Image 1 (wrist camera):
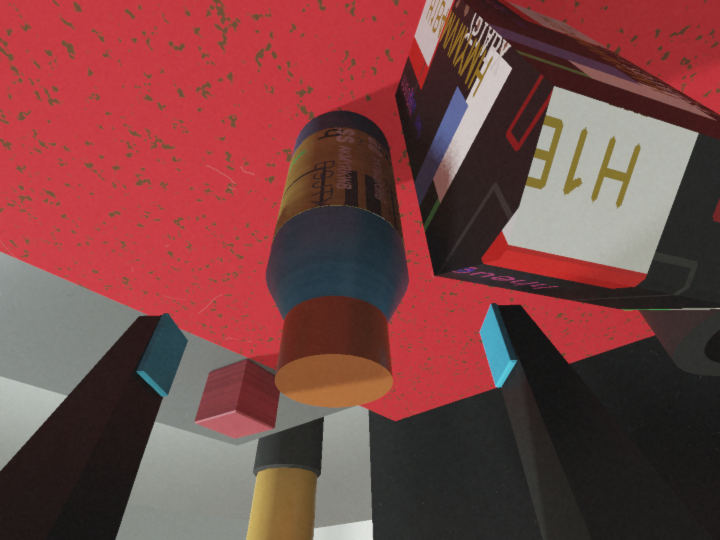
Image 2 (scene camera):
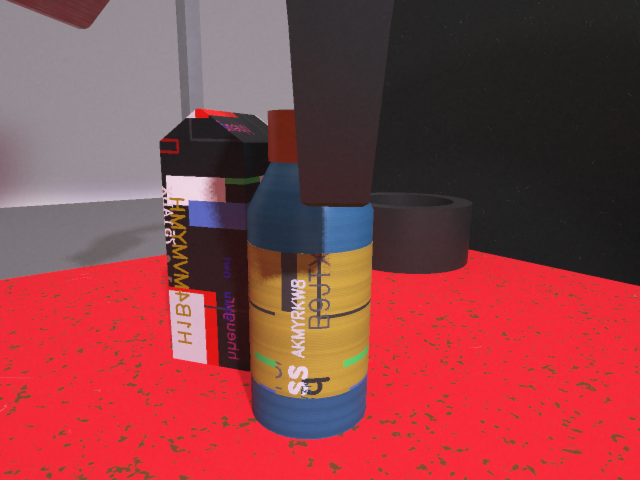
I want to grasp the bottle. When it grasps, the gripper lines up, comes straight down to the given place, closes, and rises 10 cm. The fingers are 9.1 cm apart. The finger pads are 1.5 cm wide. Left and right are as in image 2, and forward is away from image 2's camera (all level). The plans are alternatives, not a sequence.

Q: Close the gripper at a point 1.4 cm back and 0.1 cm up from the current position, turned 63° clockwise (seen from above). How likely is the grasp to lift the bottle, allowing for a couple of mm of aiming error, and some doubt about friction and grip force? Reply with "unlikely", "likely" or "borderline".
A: unlikely

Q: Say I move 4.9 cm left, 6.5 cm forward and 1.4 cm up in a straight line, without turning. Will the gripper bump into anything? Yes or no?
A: Yes

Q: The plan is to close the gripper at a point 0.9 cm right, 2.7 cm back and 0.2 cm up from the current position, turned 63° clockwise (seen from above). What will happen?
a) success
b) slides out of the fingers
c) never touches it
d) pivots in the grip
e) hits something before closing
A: c

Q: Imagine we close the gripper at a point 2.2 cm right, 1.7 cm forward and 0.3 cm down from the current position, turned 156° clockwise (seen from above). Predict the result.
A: The fingers miss it, and close on air.

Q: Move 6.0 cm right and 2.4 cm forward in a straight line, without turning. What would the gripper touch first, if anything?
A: Nothing

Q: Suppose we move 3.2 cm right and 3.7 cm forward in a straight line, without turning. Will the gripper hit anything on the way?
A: No

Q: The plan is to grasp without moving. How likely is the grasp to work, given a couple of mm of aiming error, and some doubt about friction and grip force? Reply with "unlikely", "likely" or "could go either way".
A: likely

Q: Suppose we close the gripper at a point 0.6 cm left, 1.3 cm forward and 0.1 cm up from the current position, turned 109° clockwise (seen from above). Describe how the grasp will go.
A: A finger hits the carton on the way in.

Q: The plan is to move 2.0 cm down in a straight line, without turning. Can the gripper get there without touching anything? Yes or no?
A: Yes
